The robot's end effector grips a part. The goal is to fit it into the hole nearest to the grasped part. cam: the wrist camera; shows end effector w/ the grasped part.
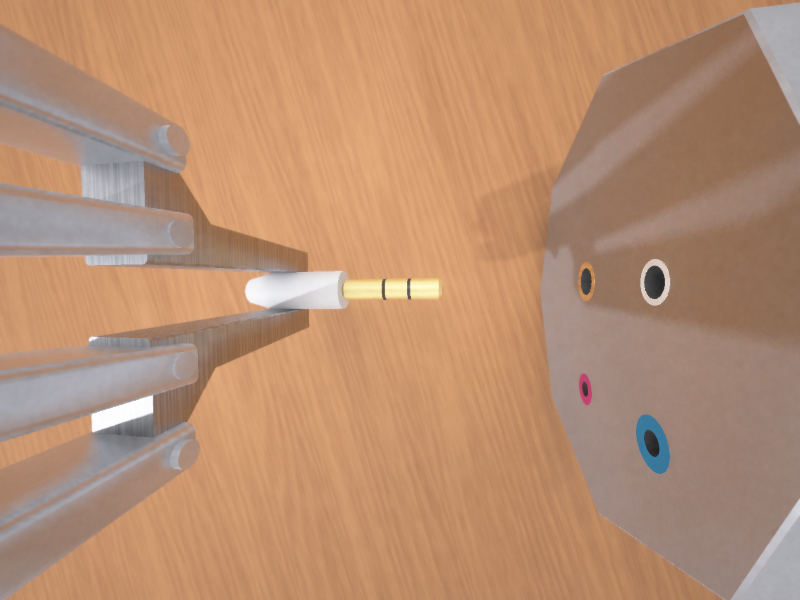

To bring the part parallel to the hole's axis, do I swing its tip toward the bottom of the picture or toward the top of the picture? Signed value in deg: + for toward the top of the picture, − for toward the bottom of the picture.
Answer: 0
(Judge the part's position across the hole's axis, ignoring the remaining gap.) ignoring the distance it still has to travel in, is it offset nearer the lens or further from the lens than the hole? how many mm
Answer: further from the lens, 4.4 mm
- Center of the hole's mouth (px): [586, 281]
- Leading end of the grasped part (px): [442, 288]
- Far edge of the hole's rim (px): [580, 281]
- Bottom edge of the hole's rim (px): [586, 295]
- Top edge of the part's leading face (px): [442, 281]
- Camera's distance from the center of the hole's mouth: 9.7 cm
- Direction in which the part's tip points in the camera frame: [0.99, -0.01, -0.16]
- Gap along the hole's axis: 37.5 mm
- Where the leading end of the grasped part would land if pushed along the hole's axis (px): [579, 287]
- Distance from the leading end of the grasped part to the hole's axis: 4.7 mm
